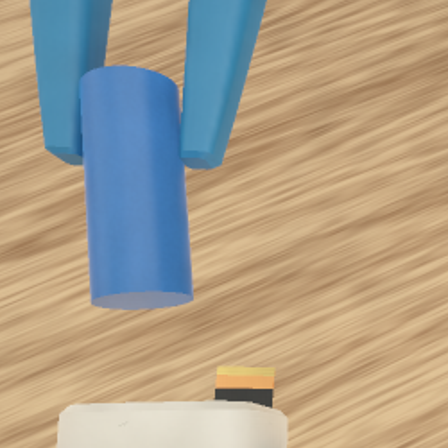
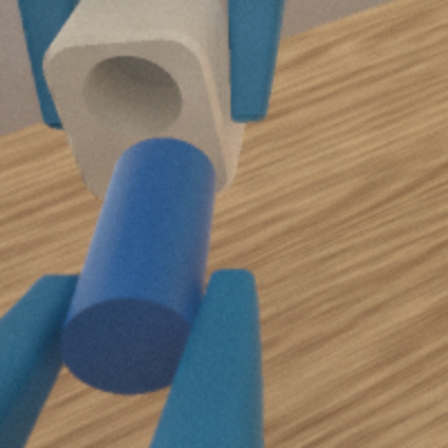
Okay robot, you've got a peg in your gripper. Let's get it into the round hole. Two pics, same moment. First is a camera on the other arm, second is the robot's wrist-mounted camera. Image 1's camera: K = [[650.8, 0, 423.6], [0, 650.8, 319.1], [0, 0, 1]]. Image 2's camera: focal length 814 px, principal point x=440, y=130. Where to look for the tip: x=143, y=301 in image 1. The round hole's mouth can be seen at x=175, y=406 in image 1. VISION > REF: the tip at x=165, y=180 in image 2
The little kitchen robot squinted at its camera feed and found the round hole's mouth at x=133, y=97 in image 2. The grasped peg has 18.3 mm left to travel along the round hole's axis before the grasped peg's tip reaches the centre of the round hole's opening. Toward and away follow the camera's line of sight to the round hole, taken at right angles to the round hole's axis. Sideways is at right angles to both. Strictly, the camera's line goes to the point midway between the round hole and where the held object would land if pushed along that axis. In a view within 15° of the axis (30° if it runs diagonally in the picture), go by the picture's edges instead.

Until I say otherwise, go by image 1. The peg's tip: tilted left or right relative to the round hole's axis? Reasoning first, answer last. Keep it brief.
Tip at x=143, y=301
30 mm back along its center line: x=133, y=132
If it were straight, that would be at x=153, y=136
The difference has a component of 19.7 px left
At about 6.22 px/mm, that's 19.7 / 6.22 = 3.2 mm
Its tail end leans asin(3.2 / 30) = 6° that way, so its tip points right
=> Right
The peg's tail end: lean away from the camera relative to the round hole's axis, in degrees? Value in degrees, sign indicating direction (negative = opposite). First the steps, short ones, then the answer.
Tip at x=143, y=301
30 mm back along its center line: x=133, y=132
If it were straight, that would be at x=153, y=136
The difference has a component of 1.9 px closer to the camera
At about 2.5 px/mm, that's 1.9 / 2.5 = 0.8 mm
Its tail end leans asin(0.8 / 30) = 2° that way, so its tip points farther from the camera
=> -2
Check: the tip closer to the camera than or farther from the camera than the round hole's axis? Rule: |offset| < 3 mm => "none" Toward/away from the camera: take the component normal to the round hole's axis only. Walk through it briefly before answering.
Image 1: tip at x=143, y=301, round hole at x=175, y=406
Image 2: tip at x=165, y=180, round hole at x=133, y=97
Let g be the gap along the axis, d the offset away from image 1's camera, and s the offset to the right in image 1
s ≈ -5.6 mm
In image 1 it looks 17.8 mm out along the axis: 1.0 g - 0.06 d = 17.8
In image 2 it looks 9.7 mm across the axis (right is positive): 0.8 d - 0.6 s = 9.7
Solving: g = 18.3 mm, d = 7.9 mm
=> Farther
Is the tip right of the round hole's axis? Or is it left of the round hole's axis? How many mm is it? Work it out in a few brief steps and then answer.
Tip at x=143, y=301, round hole at x=175, y=406
Gap along the axis ≈ 18.3 mm
Pushed straight in, it lands at x=137, y=409
Its miss has a component of 37.8 px left
Scale that way ≈ 6.74 px/mm
Offset = 37.8 / 6.74 = 5.6 mm
=> Left, 5.6 mm
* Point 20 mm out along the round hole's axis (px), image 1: x=181, y=282
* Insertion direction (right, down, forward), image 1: [0.03, 0.98, -0.19]
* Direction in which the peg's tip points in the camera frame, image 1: [0.11, 0.99, -0.13]
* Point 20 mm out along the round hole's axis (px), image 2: x=104, y=163
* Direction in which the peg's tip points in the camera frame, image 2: [-0.17, -0.49, 0.85]
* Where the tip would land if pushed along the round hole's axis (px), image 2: x=185, y=119
